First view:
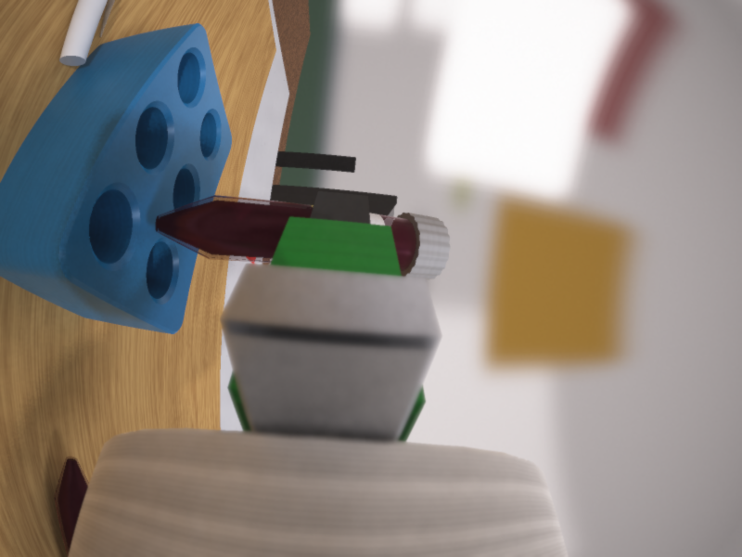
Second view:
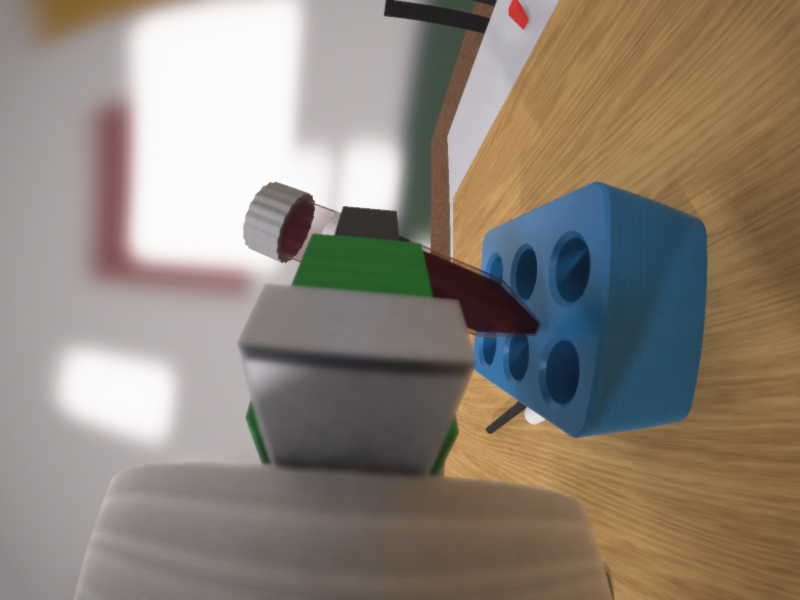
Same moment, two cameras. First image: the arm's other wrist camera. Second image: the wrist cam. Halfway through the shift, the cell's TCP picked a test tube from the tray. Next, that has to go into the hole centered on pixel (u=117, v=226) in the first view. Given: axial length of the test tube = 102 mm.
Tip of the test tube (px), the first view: (157, 223)
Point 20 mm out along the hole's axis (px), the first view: (173, 229)
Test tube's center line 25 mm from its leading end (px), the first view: (231, 228)
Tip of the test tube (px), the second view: (537, 328)
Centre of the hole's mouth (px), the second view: (557, 372)
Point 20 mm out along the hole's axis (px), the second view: (502, 371)
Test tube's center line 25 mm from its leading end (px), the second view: (471, 300)
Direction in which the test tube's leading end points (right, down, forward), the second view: [0.92, 0.39, -0.04]
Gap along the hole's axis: 0.5 cm
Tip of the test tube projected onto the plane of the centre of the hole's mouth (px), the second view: (549, 329)
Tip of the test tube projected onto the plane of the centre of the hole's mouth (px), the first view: (145, 223)
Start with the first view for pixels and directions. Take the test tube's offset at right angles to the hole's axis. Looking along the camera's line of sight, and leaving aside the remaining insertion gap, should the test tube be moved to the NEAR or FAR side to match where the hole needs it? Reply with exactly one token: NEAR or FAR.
NEAR
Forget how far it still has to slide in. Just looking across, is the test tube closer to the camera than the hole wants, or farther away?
farther away
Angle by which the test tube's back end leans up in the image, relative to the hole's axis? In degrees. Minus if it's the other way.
-0.6
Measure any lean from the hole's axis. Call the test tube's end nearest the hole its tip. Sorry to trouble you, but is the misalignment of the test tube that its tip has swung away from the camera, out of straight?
No
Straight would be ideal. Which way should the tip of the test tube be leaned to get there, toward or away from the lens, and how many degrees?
Away from the lens, 19.7°
